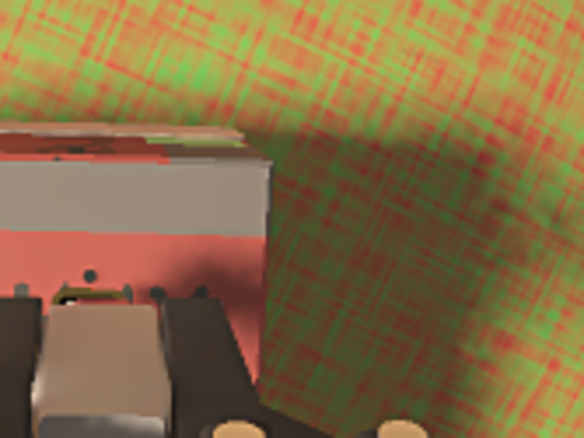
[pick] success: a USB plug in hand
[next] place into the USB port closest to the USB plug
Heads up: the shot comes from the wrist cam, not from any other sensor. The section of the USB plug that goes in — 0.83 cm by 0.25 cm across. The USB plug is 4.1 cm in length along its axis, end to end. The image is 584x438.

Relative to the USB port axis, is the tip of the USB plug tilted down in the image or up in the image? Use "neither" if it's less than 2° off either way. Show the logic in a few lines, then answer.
Tip at (102, 308)
30 mm back along its center line: (101, 393)
If it were straight, that would be at (101, 380)
The difference has a component of 12.8 px down in the image
At about 8.99 px/mm, that's 12.8 / 8.99 = 1.4 mm
Its tail end leans asin(1.4 / 30) = 3° that way, so its tip points up in the image
Answer: up

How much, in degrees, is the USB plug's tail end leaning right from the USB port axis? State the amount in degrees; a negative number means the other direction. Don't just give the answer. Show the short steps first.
Tip at (102, 308)
30 mm back along its center line: (101, 393)
If it were straight, that would be at (101, 380)
The difference has a component of 0.4 px right
At about 9.52 px/mm, that's 0.4 / 9.52 = 0.0 mm
Its tail end leans asin(0.0 / 30) = 0° that way
Answer: 0

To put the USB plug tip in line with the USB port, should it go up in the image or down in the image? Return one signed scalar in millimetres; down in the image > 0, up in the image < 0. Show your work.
Tip at (102, 308), USB port at (89, 306)
Gap along the axis ≈ 6.6 mm
Pushed straight in, it lands at (102, 296)
Its miss has a component of 9.9 px up in the image
Scale that way ≈ 6.92 px/mm
Offset = 9.9 / 6.92 = 1.4 mm
Answer: 1.4

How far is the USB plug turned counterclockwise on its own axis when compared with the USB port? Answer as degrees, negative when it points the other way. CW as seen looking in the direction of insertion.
1

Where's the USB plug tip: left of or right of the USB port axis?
right
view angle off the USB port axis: 15°
